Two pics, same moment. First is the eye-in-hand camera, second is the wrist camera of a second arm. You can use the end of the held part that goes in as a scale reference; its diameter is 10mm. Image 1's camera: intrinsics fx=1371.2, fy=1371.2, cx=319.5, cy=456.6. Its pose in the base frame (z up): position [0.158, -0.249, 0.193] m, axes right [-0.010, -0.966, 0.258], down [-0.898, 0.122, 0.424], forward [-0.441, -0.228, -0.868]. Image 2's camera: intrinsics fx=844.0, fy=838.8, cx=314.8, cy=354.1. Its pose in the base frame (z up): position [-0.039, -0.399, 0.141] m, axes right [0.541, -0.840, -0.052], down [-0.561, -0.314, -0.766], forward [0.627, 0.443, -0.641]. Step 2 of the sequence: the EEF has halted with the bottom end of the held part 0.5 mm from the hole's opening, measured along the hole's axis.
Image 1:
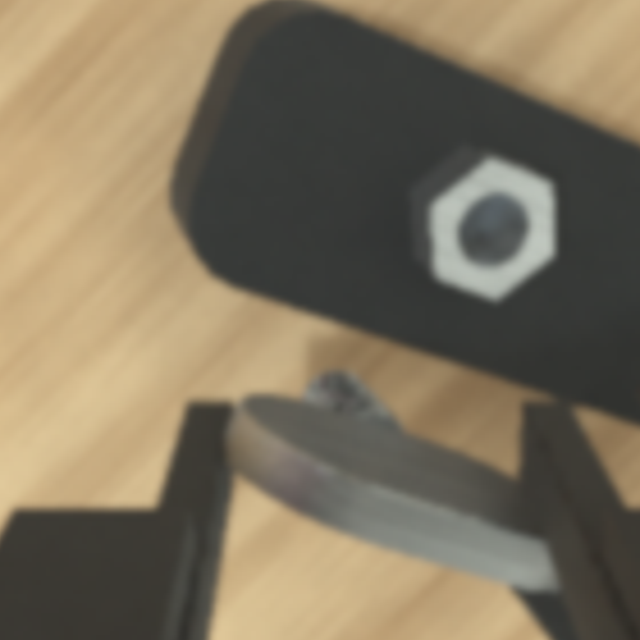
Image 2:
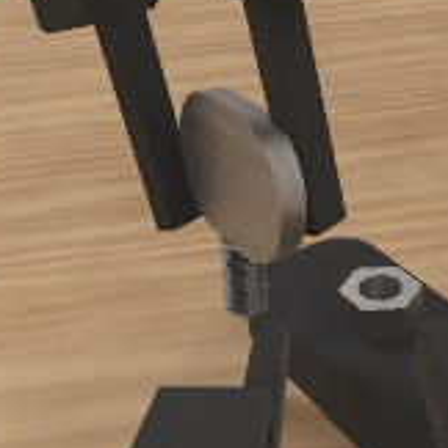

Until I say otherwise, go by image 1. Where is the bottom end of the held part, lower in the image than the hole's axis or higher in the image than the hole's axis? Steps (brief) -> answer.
Leading end at (333, 402), hole at (493, 230)
Gap along the axis ≈ 0.5 mm
Pushed straight in, it lands at (332, 401)
Its miss has a component of 155.6 px toward the bottom of the picture
Scale that way ≈ 6.88 px/mm
Offset = 155.6 / 6.88 = 22.6 mm
=> Lower
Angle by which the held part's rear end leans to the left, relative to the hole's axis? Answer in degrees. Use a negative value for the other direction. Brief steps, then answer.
Leading end at (333, 402)
30 mm back along its center line: (400, 479)
If it were straight, that would be at (400, 500)
The difference has a component of 0.1 px to the left
At about 8.05 px/mm, that's 0.1 / 8.05 = 0.0 mm
Its rear end leans asin(0.0 / 30) = 0° that way
=> 0
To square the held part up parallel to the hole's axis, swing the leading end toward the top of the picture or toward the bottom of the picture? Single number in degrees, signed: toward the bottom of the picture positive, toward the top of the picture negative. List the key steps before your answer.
Leading end at (333, 402)
30 mm back along its center line: (400, 479)
If it were straight, that would be at (400, 500)
The difference has a component of 20.4 px toward the top of the picture
At about 7.46 px/mm, that's 20.4 / 7.46 = 2.7 mm
Its rear end leans asin(2.7 / 30) = 5° that way, so its leading end points toward the bottom of the picture
=> -5
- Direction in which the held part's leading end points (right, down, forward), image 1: [-0.26, -0.34, 0.90]
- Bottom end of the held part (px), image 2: (246, 307)
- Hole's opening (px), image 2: (380, 287)
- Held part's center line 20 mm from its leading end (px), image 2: (242, 230)
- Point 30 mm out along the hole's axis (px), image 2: (379, 173)
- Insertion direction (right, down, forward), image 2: [0.05, 0.77, 0.64]
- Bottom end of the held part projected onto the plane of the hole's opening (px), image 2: (246, 309)
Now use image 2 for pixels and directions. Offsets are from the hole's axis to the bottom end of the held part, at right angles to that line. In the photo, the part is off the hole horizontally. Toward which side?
The left side
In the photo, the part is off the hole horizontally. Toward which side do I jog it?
The right side
